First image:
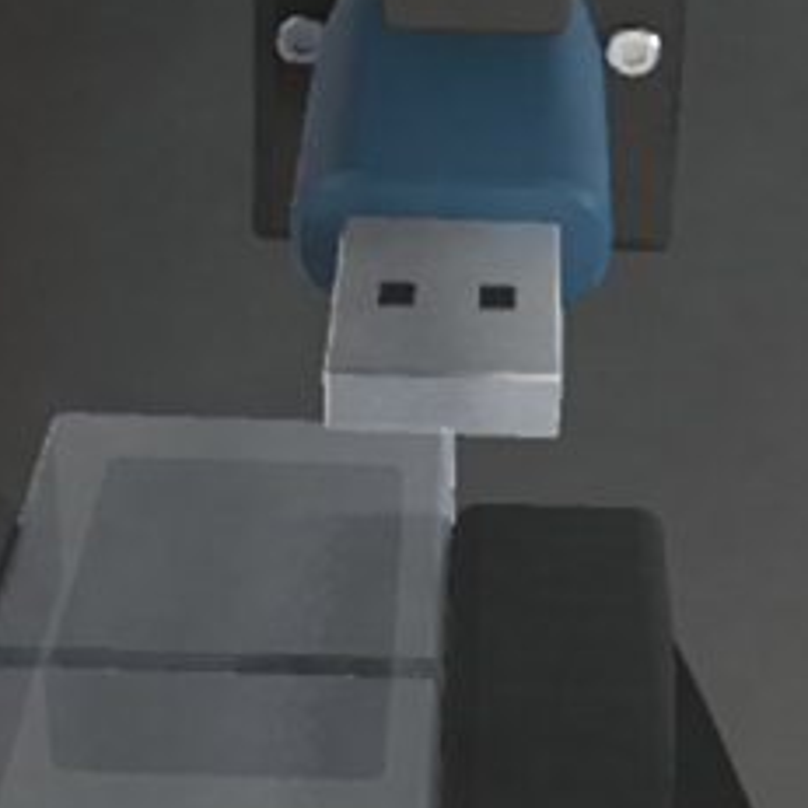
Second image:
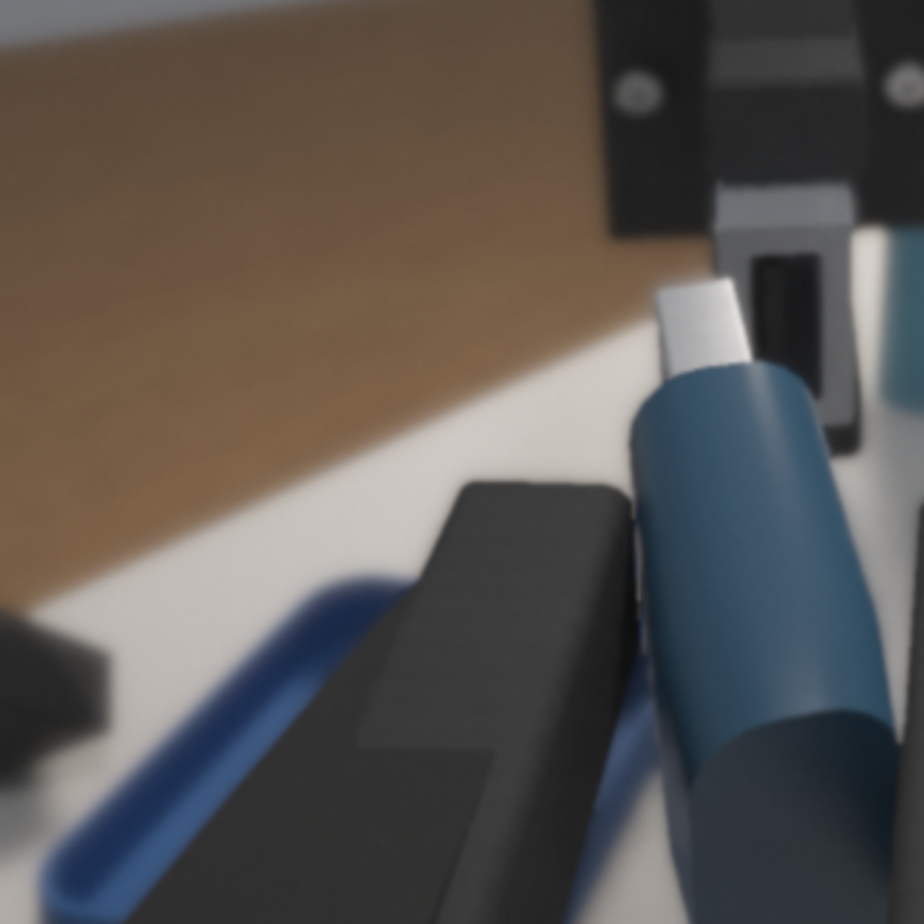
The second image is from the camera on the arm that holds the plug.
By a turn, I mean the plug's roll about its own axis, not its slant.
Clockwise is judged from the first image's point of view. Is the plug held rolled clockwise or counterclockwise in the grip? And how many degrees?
0°

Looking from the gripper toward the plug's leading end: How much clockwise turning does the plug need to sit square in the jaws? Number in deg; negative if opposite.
0

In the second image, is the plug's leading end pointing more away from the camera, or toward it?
Away

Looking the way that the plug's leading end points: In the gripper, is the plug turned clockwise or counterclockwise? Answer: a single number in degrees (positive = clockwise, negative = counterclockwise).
0
